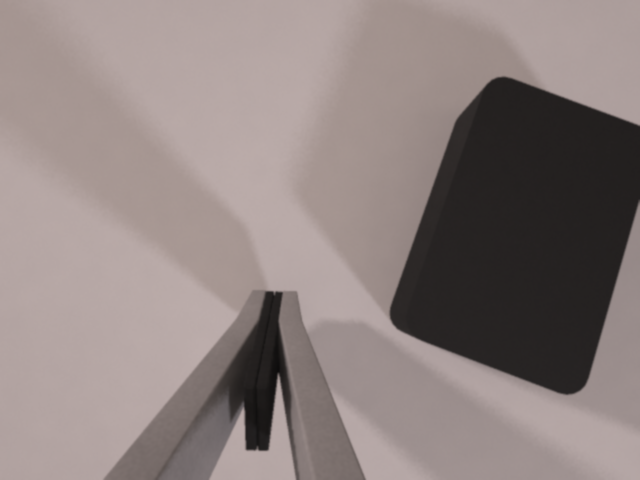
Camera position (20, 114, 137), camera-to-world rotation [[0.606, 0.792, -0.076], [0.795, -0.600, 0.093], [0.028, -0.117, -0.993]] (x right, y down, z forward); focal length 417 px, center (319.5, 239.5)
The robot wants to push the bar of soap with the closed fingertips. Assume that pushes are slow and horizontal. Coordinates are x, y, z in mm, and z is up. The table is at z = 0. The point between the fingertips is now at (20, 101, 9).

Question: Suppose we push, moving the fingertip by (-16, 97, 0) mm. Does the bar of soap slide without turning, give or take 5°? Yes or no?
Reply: No

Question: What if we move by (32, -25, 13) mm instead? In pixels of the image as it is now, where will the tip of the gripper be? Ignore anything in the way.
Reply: (267, 478)
